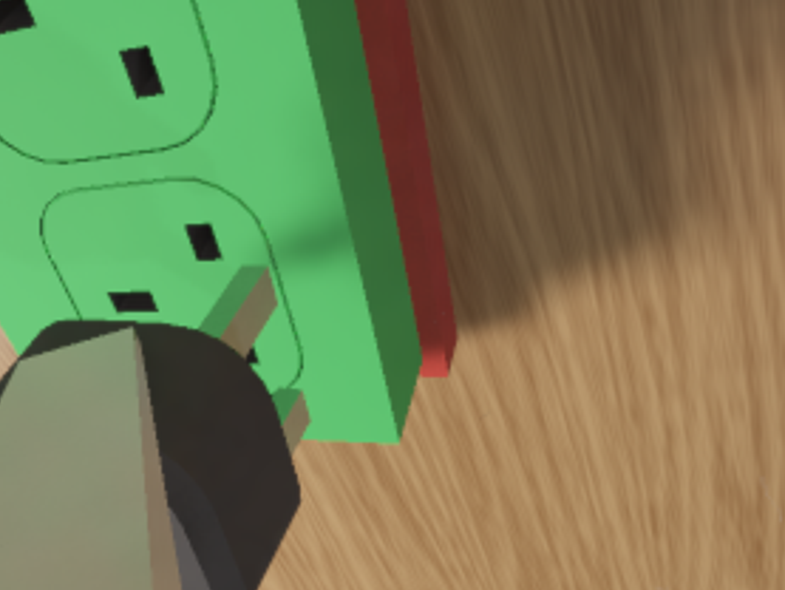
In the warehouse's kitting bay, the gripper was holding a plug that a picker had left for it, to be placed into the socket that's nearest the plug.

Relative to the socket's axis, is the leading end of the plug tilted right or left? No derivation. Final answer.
right
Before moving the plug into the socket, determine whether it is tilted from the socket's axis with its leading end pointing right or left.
right
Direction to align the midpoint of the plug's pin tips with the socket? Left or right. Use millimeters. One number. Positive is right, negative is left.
-10.0
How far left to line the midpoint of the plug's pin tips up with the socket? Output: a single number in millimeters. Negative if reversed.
+10.0
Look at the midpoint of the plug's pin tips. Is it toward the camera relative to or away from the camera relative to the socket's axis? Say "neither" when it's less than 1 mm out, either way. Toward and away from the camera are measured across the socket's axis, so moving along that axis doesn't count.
toward
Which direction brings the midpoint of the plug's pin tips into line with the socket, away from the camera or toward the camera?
away
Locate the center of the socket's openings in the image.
[171, 300]
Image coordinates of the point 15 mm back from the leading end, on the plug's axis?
[177, 409]
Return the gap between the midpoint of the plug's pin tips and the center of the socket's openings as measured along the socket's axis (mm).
11.6 mm
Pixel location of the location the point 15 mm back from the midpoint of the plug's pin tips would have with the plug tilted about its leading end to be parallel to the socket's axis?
[188, 413]
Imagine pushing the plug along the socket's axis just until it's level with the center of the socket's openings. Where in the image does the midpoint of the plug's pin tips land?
[245, 292]
